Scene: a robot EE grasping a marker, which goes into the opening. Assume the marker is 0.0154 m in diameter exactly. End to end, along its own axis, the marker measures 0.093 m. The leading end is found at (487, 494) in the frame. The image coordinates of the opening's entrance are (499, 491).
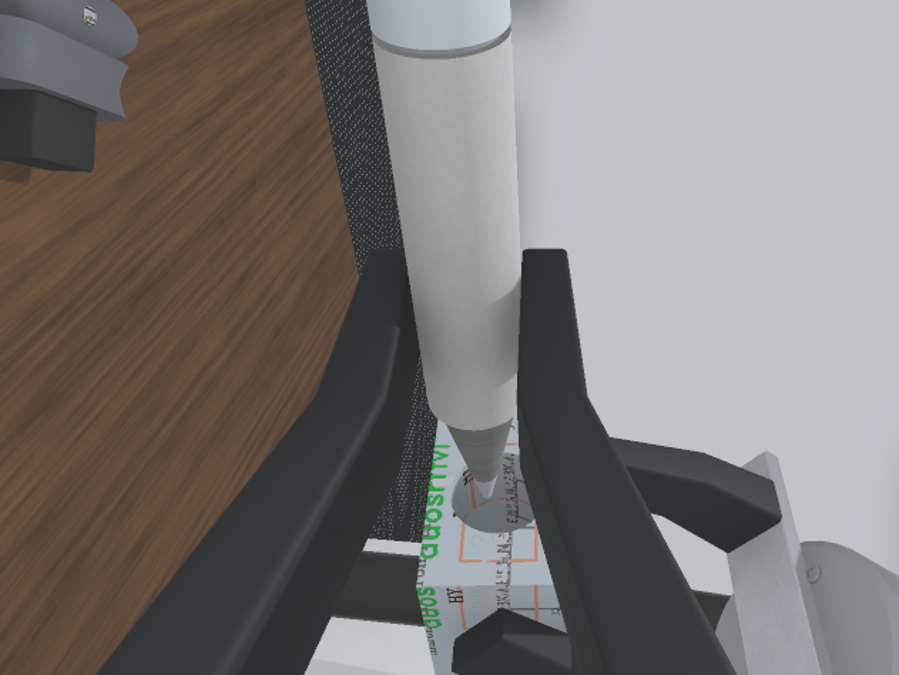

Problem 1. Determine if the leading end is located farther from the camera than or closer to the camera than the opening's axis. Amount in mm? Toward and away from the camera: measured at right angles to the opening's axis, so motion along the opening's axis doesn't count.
closer, 5.3 mm

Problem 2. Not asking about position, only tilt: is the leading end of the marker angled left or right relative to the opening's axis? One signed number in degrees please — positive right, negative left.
0

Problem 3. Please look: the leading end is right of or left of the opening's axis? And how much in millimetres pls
left, 2.3 mm

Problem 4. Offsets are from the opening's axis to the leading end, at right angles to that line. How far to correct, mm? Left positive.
-2.3 mm

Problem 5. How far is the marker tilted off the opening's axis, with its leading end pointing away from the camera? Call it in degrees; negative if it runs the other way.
-1

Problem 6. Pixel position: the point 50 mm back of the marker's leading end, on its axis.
(465, 271)

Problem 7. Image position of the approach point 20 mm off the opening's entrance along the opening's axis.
(493, 420)

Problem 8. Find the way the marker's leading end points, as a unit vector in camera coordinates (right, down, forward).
[-0.01, 0.75, 0.66]

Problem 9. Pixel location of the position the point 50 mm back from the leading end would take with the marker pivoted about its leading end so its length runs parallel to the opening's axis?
(465, 274)
